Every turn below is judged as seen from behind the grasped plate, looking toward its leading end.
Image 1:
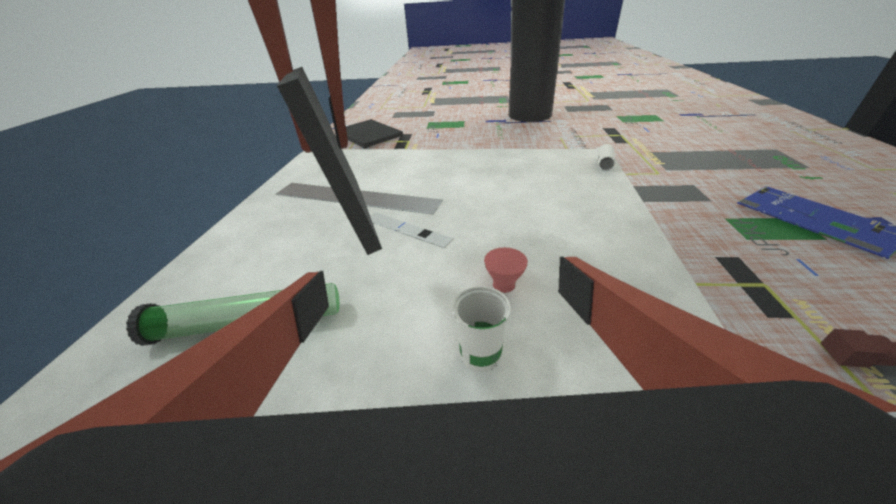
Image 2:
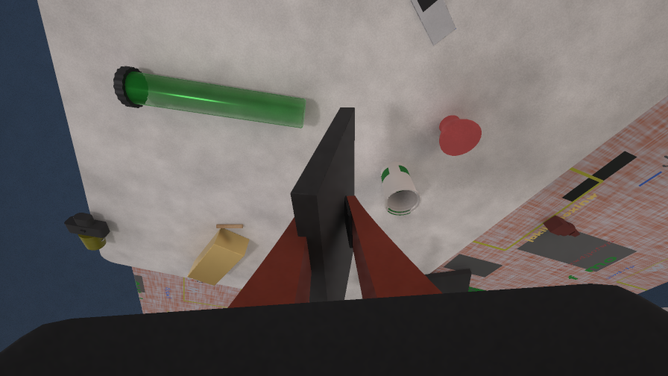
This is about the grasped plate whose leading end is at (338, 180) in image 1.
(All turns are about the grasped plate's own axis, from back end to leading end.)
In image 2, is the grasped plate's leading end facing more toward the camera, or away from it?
Away

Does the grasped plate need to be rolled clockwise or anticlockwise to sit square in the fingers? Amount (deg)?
15° anticlockwise

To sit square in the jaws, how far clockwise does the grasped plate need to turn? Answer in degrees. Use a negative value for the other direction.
-15
